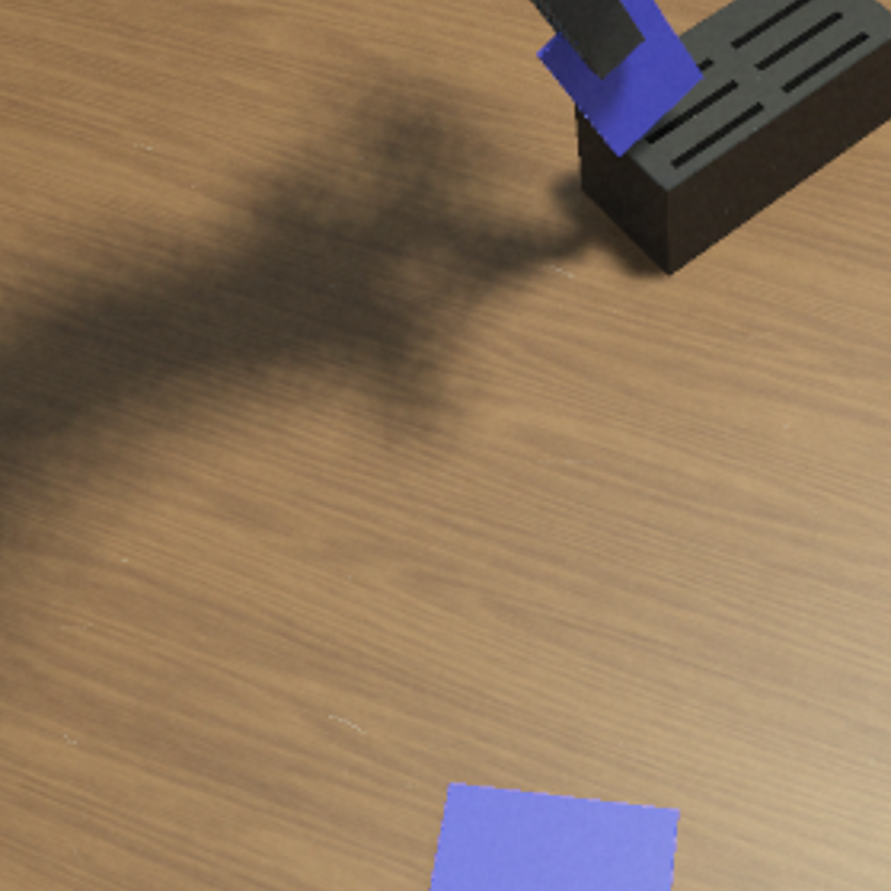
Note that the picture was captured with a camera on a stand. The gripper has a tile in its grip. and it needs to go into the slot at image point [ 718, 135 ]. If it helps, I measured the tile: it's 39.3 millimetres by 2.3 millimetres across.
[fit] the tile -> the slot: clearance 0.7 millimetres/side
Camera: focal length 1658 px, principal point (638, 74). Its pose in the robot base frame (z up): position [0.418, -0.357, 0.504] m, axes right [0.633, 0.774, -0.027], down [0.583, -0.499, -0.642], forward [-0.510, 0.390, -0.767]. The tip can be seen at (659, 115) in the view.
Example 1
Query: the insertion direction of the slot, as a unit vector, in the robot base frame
[0.00, 0.00, -1.00]

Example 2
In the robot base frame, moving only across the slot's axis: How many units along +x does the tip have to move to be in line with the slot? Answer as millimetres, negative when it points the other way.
10

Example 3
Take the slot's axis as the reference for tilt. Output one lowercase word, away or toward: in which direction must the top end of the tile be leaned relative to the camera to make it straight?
away

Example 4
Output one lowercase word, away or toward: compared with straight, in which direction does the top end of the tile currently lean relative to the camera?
toward

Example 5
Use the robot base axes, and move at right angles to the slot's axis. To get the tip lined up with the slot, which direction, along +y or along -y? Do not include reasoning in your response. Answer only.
+y

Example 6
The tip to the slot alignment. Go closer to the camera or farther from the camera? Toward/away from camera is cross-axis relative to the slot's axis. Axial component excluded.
farther

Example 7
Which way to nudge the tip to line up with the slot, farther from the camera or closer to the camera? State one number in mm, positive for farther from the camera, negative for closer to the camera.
3

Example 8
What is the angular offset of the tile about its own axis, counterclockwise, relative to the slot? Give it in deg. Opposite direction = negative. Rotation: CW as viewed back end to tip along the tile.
-1

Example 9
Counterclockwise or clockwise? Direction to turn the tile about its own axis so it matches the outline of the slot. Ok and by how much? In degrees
counterclockwise, 1°
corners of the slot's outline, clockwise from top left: (669, 162), (758, 102), (765, 108), (676, 169)
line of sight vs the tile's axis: 36°
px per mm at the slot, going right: 2.9
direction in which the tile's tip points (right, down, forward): [0.35, 0.49, 0.80]
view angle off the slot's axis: 38°
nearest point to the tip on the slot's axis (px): (718, 107)
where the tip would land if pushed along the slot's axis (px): (660, 142)
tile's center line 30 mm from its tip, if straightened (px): (658, 57)
